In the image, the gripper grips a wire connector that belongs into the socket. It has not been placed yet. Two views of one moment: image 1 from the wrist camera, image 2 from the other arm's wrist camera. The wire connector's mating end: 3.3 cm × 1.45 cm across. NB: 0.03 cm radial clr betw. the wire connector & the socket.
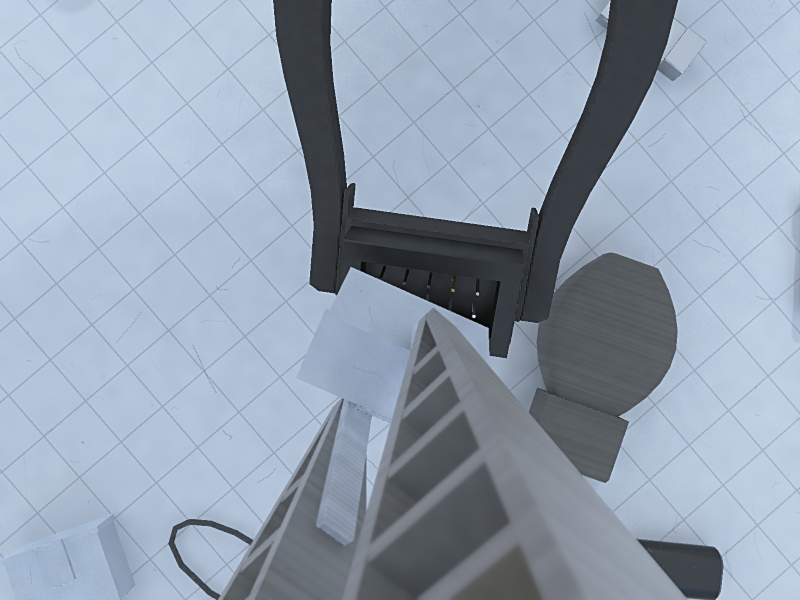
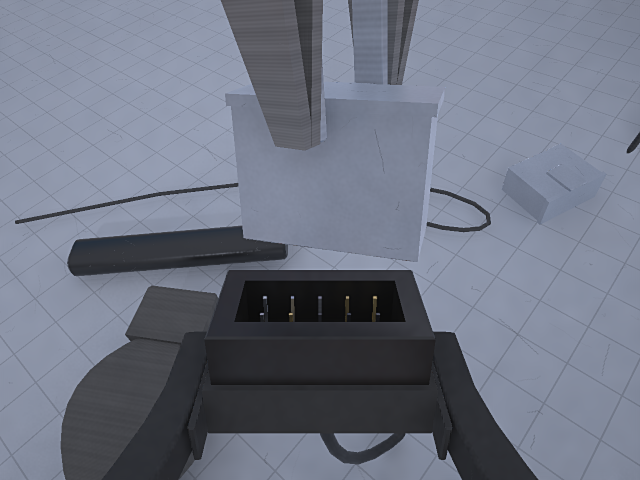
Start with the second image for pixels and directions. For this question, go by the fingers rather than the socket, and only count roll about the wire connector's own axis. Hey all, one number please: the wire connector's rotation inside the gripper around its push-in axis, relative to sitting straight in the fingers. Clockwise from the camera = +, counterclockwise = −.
-18°
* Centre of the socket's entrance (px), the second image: [319, 299]

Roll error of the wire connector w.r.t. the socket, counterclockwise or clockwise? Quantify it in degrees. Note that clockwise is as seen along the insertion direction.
Clockwise, 17°

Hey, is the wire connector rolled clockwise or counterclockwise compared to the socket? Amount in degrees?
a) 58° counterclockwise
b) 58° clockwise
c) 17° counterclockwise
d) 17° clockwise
d
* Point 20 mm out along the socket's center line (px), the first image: [419, 334]
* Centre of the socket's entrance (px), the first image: [426, 300]

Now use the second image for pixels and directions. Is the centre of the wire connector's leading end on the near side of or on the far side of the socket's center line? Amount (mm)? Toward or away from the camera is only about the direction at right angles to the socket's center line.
Far side, 0.1 mm
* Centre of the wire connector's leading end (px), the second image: [336, 233]
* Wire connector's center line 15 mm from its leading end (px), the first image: [400, 354]
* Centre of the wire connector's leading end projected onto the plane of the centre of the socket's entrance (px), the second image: [335, 299]
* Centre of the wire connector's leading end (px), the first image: [406, 324]
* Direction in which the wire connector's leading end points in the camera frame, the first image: [0.10, -0.37, 0.92]
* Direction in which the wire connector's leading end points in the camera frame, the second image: [0.01, 0.89, 0.46]
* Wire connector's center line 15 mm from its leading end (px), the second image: [337, 159]
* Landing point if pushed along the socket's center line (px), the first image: [413, 298]
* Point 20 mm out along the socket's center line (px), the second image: [319, 212]
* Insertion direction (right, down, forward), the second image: [0.00, 0.89, 0.46]
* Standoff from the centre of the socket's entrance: 15.6 mm

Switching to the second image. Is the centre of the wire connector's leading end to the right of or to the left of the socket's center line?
Right

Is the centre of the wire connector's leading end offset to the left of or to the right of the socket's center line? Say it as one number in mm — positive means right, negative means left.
3.3
